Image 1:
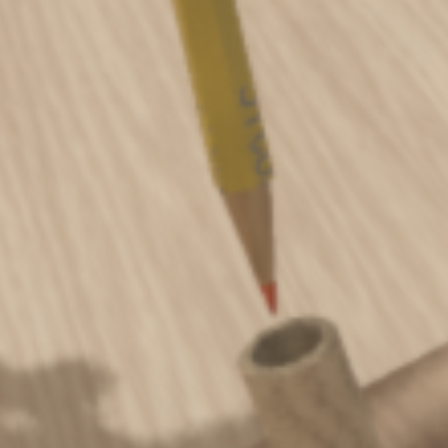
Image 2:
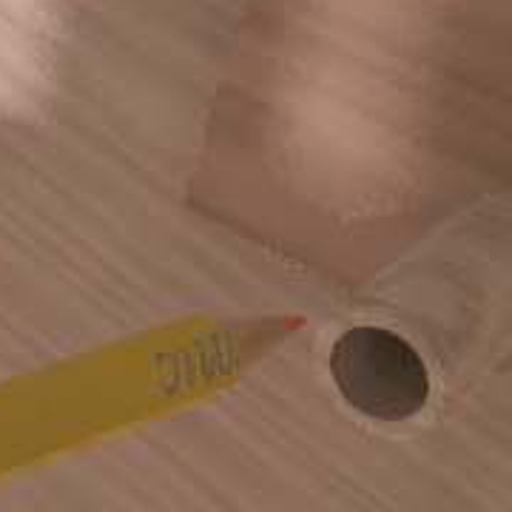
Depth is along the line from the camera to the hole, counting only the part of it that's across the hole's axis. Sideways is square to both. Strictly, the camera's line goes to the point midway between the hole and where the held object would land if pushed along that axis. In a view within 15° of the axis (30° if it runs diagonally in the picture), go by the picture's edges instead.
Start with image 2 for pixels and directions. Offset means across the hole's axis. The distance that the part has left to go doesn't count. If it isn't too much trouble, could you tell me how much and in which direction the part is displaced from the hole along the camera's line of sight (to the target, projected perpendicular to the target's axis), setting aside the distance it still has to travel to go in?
1 mm away from the camera
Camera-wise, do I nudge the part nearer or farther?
nearer
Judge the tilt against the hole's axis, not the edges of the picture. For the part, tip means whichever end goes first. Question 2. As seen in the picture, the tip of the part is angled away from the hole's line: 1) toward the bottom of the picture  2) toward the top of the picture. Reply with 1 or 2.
1
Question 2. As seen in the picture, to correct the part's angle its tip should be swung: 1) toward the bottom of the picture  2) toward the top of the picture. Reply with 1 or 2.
2
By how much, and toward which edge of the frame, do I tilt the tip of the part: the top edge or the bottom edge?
10° toward the top edge
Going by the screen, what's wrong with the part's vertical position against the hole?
It's high
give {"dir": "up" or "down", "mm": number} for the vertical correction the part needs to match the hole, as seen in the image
{"dir": "down", "mm": 7}
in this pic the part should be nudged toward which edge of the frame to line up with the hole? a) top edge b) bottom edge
b
